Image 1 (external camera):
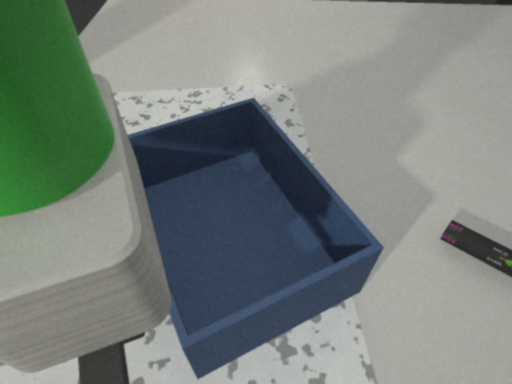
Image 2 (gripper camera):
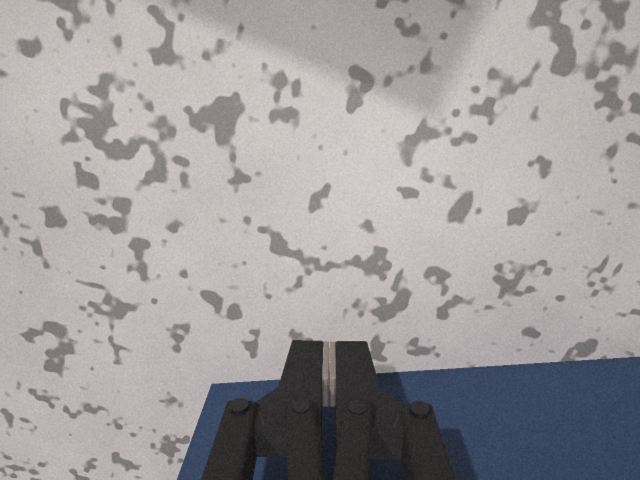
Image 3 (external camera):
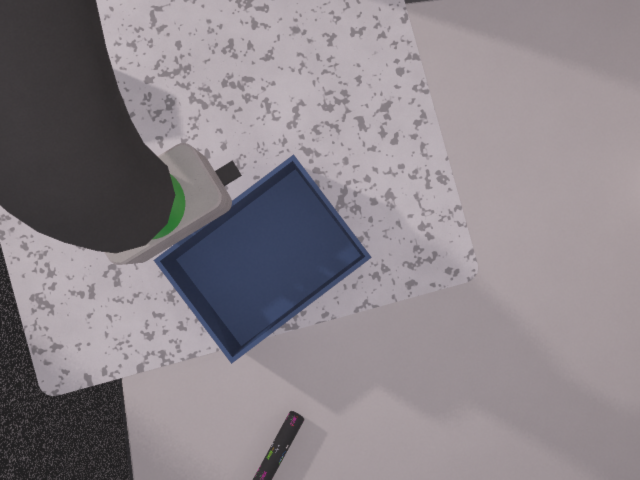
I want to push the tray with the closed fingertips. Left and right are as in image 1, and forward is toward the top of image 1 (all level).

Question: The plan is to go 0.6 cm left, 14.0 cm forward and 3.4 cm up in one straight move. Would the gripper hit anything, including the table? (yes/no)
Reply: yes
